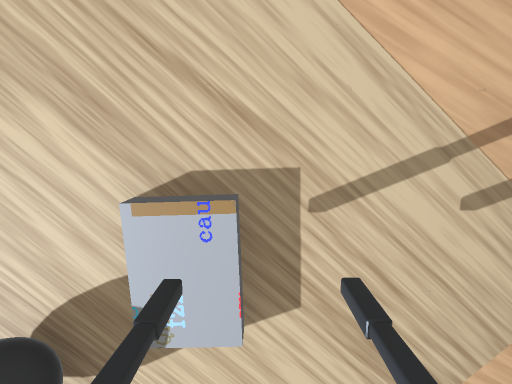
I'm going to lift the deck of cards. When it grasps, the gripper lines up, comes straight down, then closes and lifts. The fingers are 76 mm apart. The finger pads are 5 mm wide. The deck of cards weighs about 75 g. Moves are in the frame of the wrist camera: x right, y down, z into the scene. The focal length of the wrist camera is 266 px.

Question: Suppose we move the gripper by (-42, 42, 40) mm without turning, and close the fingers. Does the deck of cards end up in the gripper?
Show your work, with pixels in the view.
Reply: Open fingertips: (134, 330) and (253, 329)
Their height above the table: 4 mm
Way in: clear.
The fingers overlap it by 13 mm from their tips.
Width at the pads: 61 mm
Once gripped, the pads press on it head-on.
Weight: about 75 g
Center of mass: (187, 271), 43 mm horizontally from the middle of where it's gripped
The pads can hold that.
Answer: Yes

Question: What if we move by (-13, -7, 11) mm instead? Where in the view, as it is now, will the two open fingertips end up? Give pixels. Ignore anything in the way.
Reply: (163, 265) and (308, 264)

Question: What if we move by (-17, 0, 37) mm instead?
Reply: (172, 265) and (294, 264)
